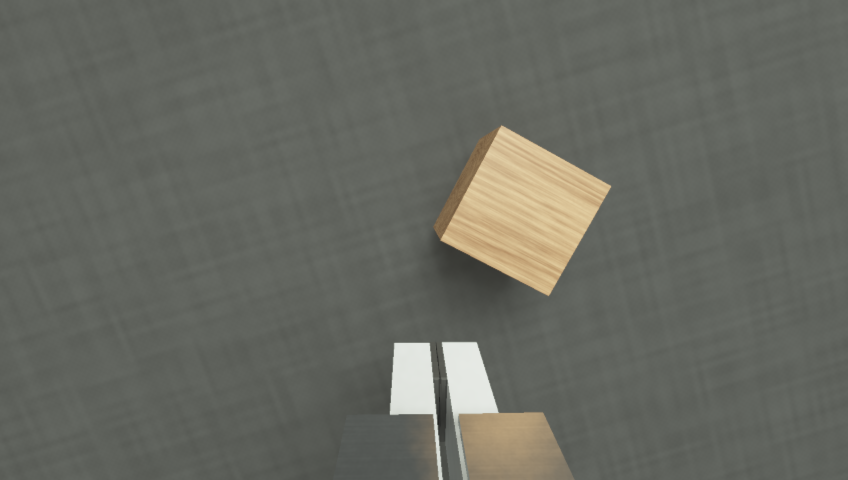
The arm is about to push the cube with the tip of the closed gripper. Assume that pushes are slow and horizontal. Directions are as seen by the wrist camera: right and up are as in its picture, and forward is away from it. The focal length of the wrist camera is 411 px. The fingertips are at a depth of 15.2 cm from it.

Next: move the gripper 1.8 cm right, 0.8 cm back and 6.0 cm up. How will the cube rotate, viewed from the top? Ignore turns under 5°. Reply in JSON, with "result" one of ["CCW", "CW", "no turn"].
{"result": "CW"}

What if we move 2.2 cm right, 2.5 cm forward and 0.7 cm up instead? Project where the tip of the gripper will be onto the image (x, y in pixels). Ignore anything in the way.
(484, 335)

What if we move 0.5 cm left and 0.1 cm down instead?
(422, 374)
